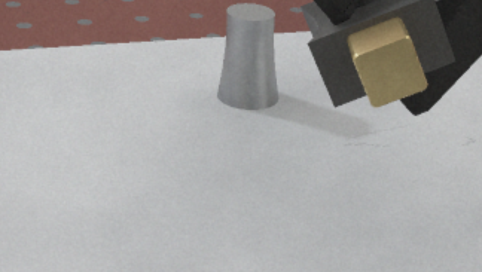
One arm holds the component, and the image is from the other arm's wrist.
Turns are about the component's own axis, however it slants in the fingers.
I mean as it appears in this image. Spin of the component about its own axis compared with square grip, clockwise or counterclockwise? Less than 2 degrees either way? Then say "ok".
Clockwise

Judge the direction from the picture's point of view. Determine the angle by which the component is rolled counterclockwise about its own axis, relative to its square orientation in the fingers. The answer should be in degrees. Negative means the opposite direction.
-19
